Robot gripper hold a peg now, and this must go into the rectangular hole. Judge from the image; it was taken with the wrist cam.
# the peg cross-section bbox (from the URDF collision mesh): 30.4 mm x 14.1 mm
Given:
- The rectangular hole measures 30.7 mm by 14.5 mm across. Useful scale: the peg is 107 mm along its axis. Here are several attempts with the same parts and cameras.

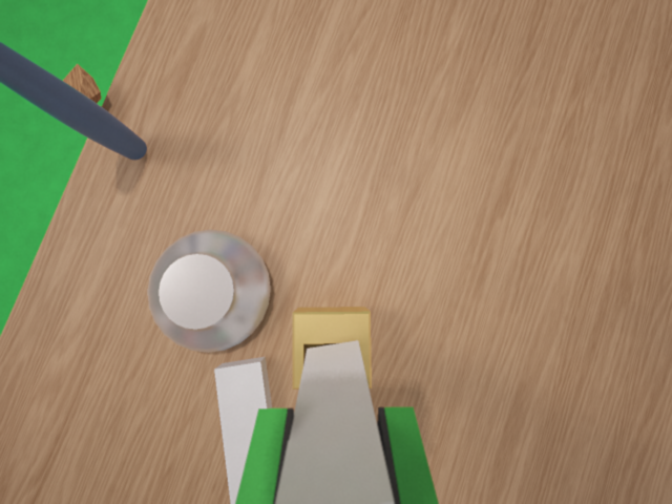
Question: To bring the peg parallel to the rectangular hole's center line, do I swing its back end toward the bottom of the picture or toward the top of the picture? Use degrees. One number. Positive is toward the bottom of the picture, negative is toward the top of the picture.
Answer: -9.6
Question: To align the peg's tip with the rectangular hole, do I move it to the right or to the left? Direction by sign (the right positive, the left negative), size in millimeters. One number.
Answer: -3.2
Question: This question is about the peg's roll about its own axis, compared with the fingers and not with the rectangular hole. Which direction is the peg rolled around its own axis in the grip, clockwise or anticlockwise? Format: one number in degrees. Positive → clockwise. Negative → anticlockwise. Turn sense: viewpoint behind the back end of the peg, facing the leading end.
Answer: -8.7
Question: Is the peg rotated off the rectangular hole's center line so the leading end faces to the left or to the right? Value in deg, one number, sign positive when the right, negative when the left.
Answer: -0.4
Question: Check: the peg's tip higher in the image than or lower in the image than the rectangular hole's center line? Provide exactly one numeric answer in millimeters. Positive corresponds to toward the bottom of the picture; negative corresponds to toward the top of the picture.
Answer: -0.5
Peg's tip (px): (334, 356)

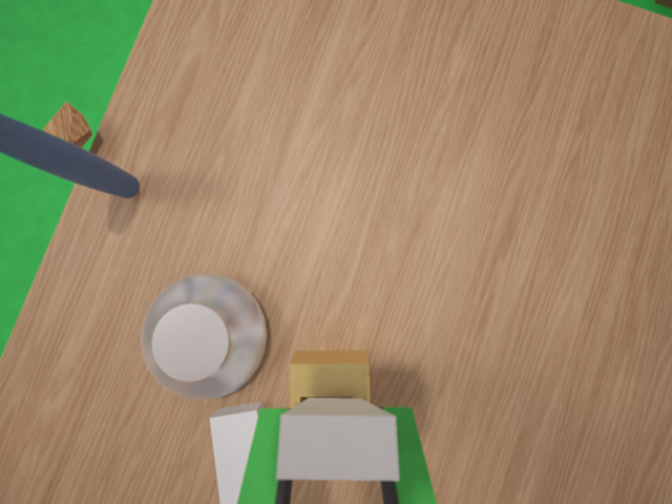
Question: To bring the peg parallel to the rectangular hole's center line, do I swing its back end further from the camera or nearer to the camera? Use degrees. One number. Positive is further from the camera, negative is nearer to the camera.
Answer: 18.9
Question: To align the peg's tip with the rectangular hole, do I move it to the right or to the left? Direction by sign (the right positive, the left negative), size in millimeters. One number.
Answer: -4.6
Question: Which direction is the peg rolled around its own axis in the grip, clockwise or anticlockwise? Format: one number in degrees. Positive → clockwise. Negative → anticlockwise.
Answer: 1.3
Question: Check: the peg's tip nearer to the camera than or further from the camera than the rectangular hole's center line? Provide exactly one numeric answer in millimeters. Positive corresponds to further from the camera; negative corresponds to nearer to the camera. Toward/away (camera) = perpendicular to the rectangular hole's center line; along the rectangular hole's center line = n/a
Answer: -0.3
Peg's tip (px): (334, 411)

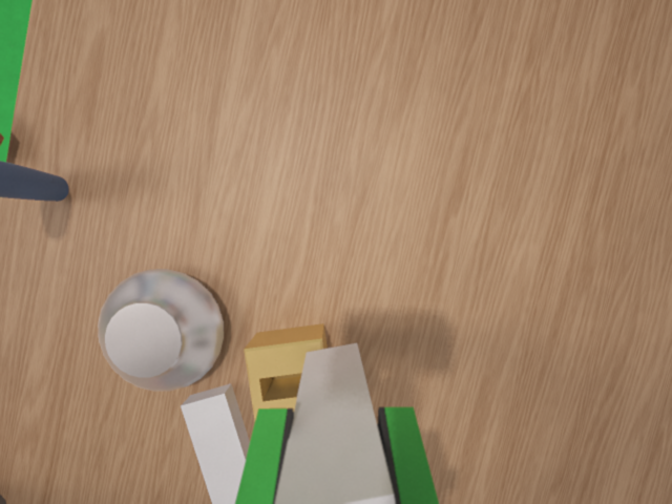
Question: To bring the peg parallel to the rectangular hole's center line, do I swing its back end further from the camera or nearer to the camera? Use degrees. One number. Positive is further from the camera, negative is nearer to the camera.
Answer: 0.0
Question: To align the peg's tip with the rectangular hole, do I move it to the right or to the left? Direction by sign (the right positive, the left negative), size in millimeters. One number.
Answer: -25.2
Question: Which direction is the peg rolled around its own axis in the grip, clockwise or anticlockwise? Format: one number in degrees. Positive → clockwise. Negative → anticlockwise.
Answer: -9.9
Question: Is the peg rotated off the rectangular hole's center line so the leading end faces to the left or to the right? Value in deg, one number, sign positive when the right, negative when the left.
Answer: -0.6
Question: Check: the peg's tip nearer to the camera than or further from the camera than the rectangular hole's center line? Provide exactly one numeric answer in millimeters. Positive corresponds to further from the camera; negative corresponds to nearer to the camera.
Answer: -22.6
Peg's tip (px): (333, 359)

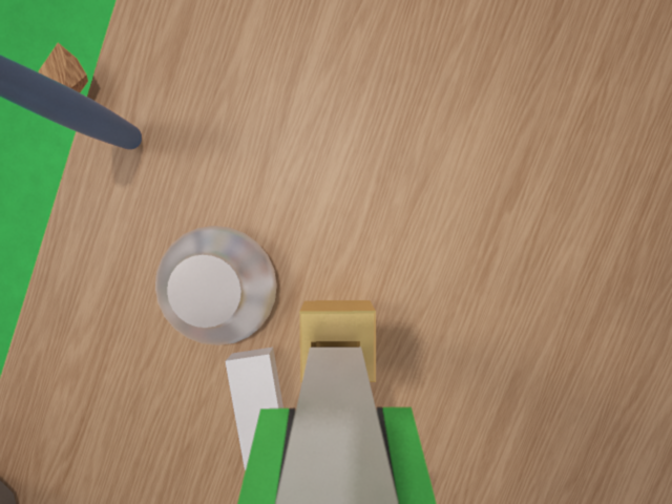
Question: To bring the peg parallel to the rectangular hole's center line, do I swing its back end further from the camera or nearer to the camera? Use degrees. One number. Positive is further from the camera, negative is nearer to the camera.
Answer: 0.0
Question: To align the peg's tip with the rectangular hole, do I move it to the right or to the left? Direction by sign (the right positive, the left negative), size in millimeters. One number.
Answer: 0.0
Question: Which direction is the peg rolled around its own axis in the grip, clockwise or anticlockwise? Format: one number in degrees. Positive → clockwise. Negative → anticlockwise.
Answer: 0.0
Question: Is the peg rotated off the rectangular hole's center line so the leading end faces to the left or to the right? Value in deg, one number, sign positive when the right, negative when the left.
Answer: 0.0
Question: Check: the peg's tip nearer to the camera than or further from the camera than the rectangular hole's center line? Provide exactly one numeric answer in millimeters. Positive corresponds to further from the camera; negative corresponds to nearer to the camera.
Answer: 0.0
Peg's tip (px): (335, 359)

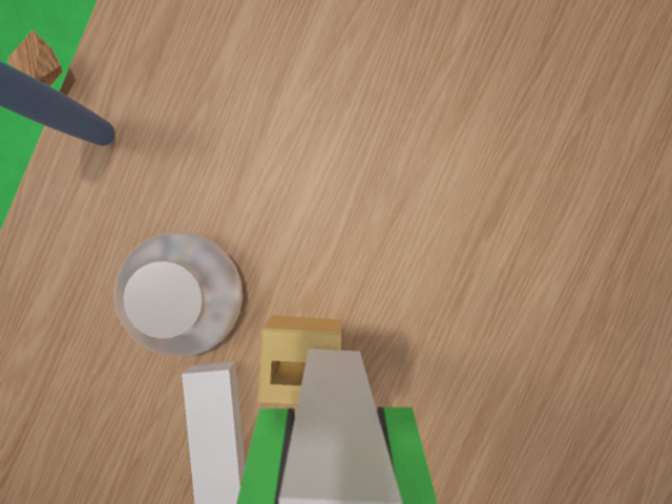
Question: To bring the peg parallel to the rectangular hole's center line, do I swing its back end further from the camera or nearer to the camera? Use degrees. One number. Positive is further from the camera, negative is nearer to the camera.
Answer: 0.0
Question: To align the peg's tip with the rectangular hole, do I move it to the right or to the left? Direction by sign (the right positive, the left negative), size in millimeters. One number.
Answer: -21.2
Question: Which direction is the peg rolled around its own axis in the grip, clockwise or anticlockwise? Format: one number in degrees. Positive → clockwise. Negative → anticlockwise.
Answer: 4.1
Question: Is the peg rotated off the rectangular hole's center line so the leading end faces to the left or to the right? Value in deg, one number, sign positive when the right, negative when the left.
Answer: 0.2
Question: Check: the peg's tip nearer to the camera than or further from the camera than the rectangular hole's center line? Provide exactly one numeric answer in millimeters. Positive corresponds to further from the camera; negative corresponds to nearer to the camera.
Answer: -10.0
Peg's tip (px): (333, 361)

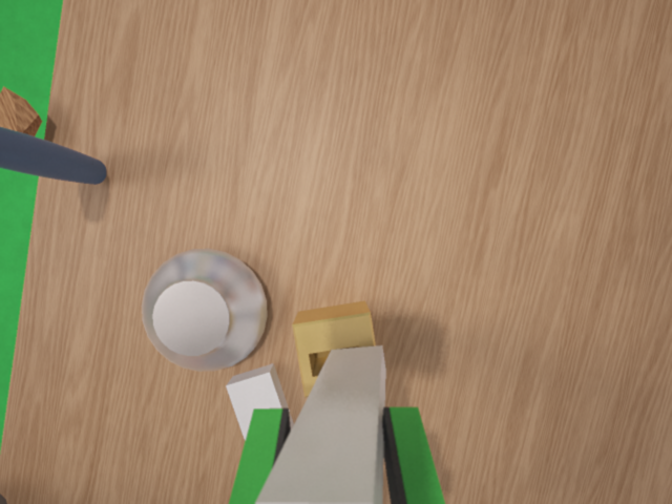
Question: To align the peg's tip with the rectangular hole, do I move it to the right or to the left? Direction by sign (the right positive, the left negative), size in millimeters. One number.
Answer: -13.5
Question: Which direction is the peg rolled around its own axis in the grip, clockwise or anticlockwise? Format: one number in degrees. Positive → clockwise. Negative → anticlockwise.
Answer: -7.9
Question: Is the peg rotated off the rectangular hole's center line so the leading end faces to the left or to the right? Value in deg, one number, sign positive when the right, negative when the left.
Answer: 9.9
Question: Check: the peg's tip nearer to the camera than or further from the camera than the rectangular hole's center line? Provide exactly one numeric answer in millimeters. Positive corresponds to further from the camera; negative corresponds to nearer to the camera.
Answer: -1.2
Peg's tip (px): (358, 359)

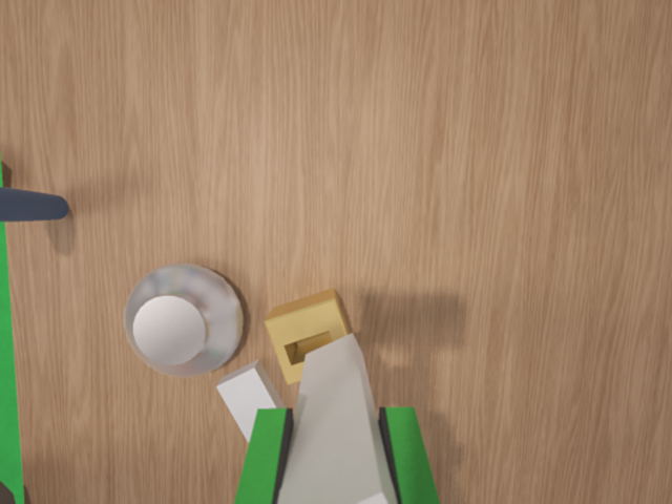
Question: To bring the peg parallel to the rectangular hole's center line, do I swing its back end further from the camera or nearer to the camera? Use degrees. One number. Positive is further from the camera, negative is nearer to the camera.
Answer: -0.5
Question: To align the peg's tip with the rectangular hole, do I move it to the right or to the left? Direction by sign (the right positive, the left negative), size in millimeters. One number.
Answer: -15.2
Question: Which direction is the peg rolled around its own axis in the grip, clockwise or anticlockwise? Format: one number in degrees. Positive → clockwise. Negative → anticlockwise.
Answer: -24.7
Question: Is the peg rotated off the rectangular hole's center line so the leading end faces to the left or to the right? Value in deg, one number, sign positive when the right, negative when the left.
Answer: 0.2
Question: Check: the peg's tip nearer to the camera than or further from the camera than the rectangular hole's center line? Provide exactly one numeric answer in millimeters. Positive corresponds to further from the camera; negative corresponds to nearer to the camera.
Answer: -4.1
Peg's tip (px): (334, 354)

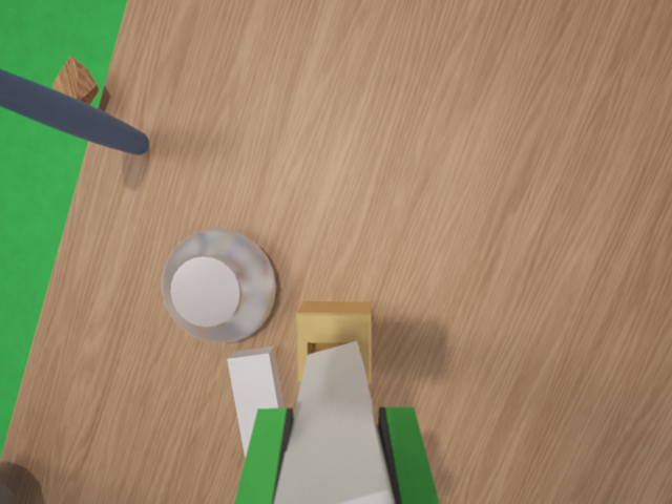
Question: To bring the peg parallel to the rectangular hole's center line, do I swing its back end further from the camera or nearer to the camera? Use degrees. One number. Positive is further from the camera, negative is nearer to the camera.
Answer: 1.3
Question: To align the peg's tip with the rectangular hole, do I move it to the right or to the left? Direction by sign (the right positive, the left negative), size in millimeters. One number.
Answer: -3.0
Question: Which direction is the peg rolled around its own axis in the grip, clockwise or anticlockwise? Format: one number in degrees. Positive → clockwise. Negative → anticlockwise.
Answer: -15.5
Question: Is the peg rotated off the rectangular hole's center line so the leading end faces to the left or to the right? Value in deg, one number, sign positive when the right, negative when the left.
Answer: -3.5
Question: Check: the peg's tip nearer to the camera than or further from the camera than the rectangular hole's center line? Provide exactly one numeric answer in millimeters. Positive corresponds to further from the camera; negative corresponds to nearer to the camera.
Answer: -2.5
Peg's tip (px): (335, 359)
